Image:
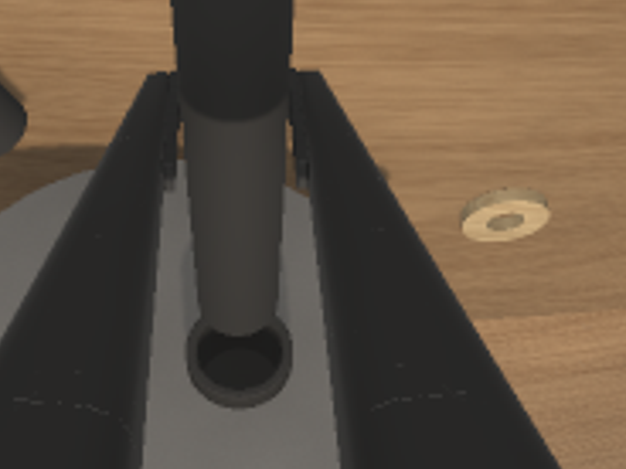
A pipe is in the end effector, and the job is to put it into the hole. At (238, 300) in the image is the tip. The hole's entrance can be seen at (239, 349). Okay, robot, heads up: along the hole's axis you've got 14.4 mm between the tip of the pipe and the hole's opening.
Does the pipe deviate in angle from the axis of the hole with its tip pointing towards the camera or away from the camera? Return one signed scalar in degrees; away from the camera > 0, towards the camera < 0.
0
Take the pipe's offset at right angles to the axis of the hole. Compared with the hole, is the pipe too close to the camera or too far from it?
Too far
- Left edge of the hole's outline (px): (196, 349)
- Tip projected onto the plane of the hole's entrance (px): (238, 325)
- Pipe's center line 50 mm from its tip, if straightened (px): (235, 185)
